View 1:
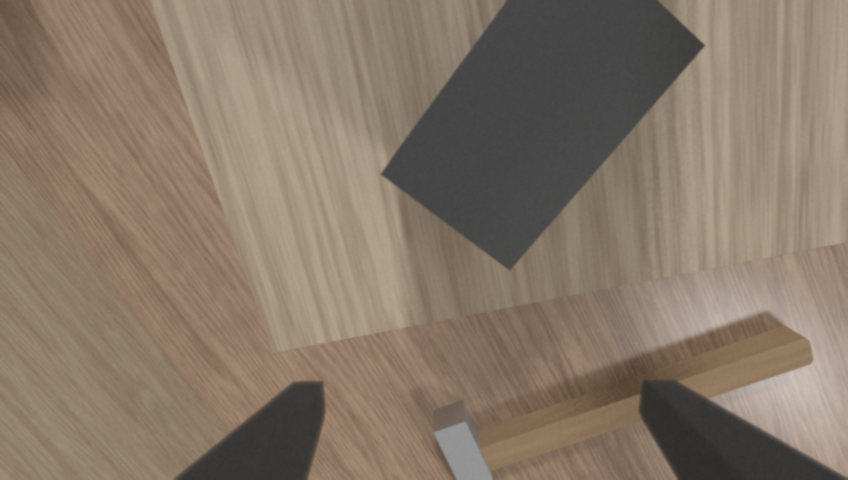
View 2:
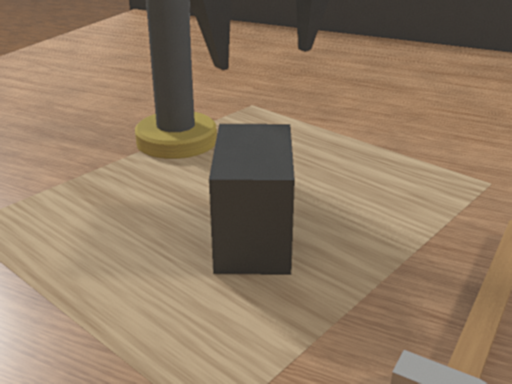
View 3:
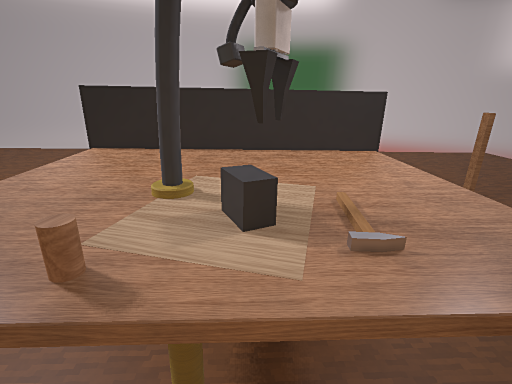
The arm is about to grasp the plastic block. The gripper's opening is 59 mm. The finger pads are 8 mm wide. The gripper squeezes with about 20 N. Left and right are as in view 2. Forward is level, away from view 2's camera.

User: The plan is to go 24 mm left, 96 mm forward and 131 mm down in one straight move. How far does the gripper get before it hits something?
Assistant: About 110 mm
